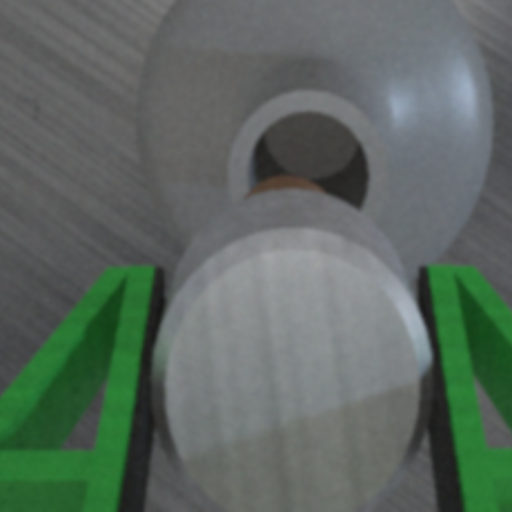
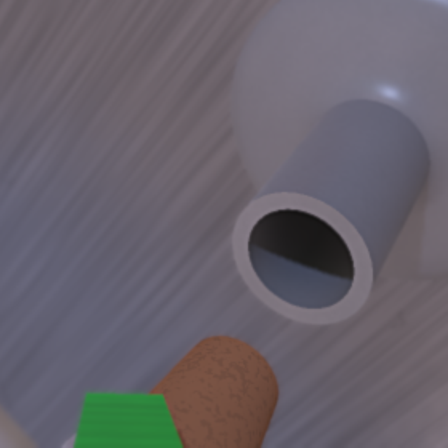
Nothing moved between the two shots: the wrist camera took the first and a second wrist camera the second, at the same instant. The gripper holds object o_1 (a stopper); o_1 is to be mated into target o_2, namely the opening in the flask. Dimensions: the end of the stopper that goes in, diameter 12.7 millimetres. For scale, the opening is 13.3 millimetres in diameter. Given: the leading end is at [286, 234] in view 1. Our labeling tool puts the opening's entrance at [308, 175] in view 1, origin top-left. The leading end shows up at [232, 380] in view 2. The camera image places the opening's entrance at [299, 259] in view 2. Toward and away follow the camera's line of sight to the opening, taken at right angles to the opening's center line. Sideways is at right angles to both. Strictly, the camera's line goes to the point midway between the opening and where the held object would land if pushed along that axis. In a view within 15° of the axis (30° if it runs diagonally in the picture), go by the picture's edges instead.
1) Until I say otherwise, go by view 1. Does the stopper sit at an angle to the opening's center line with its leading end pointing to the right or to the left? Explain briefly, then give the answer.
Leading end at [286, 234]
30 mm back along its center line: [292, 379]
If it were straight, that would be at [267, 366]
The difference has a component of 25.2 px to the right
At about 15.94 px/mm, that's 25.2 / 15.94 = 1.6 mm
Its back end leans asin(1.6 / 30) = 3° that way, so its leading end points to the left
=> Left
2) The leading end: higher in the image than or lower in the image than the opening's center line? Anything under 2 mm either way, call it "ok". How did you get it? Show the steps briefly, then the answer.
Leading end at [286, 234], opening at [308, 175]
Gap along the axis ≈ 21.6 mm
Pushed straight in, it lands at [294, 179]
Its miss has a component of 4.3 px toward the bottom of the picture
Scale that way ≈ 9.78 px/mm
Offset = 4.3 / 9.78 = 0.4 mm
=> ok
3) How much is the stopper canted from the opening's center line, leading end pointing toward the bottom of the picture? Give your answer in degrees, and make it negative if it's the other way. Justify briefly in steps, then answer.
Leading end at [286, 234]
30 mm back along its center line: [292, 379]
If it were straight, that would be at [267, 366]
The difference has a component of 13.5 px toward the bottom of the picture
At about 17.67 px/mm, that's 13.5 / 17.67 = 0.8 mm
Its back end leans asin(0.8 / 30) = 2° that way, so its leading end points toward the top of the picture
=> -2
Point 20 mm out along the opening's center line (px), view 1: [304, 224]
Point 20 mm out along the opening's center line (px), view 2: [235, 356]
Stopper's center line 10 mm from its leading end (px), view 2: [192, 442]
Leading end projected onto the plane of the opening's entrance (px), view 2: [302, 271]
